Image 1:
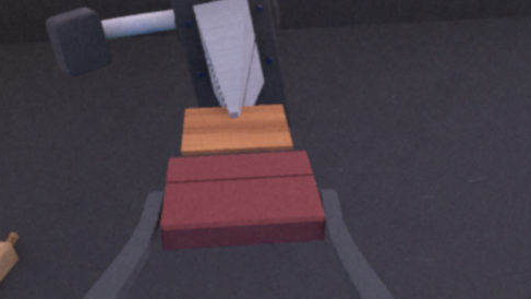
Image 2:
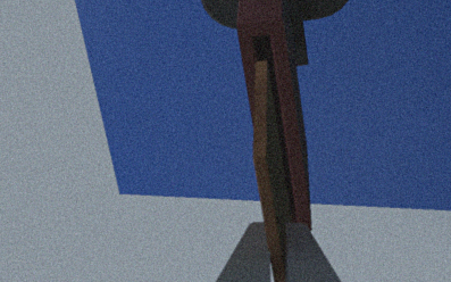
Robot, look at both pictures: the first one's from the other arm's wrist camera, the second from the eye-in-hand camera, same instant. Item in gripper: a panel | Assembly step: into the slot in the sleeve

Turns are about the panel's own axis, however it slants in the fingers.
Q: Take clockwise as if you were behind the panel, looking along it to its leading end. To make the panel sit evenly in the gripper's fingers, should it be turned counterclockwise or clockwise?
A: Clockwise
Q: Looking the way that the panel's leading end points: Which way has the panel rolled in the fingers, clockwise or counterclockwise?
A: Counterclockwise
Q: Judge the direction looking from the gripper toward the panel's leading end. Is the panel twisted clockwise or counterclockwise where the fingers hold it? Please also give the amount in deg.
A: Counterclockwise, 10 degrees
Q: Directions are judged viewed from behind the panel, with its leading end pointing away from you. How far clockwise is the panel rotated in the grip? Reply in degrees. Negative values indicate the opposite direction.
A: -10
